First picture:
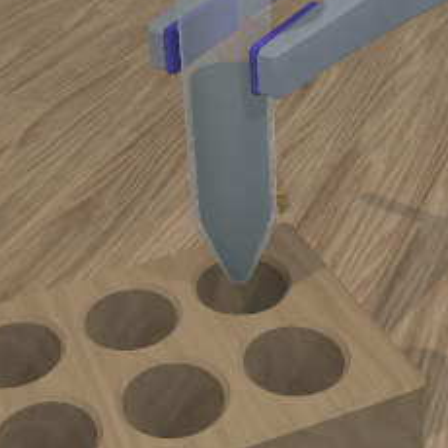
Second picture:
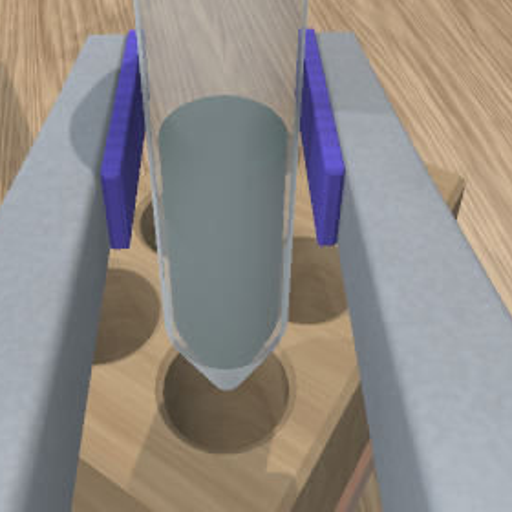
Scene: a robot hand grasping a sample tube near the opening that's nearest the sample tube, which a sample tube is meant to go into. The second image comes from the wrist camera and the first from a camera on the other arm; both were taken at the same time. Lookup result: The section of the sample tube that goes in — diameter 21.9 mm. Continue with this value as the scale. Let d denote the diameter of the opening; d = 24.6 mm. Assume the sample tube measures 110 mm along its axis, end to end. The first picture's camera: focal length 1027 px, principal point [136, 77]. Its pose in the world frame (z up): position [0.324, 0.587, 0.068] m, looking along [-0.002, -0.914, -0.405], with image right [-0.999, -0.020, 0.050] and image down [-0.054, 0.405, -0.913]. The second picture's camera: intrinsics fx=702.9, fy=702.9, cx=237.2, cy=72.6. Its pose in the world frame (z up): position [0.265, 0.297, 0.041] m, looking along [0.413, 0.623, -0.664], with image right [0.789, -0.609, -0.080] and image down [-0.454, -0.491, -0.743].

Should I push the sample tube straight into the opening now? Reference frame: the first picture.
Yes. It's lined up and straight, so push it straight in.
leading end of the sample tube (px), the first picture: [238, 278]
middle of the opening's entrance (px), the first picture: [240, 281]
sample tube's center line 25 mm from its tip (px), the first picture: [234, 200]
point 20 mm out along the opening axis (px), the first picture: [236, 220]
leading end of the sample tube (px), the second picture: [227, 377]
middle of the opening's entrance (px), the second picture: [225, 382]
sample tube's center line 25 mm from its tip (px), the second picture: [225, 293]
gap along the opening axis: 1.3 mm
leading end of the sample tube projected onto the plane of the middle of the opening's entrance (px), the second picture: [227, 381]
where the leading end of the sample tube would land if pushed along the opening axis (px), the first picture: [238, 282]
